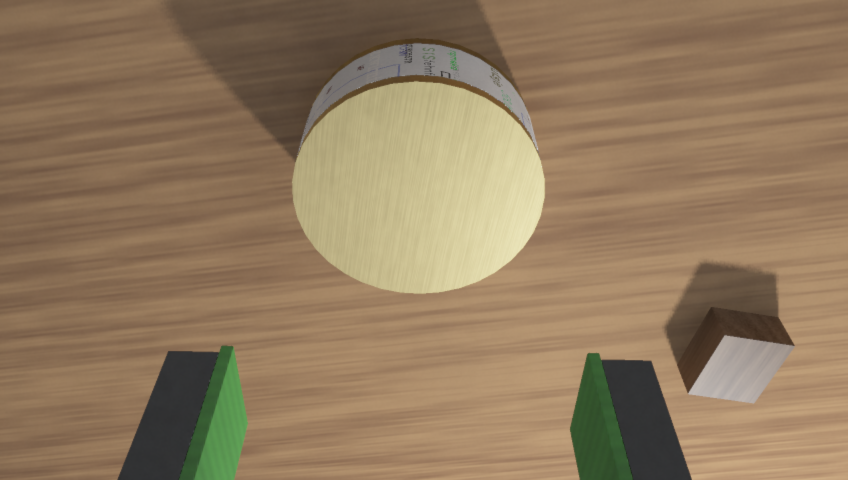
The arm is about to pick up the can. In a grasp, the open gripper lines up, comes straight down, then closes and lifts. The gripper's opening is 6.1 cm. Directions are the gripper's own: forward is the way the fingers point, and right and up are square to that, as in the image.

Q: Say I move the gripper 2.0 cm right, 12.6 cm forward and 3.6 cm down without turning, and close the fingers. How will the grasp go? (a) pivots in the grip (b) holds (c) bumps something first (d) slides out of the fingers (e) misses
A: c
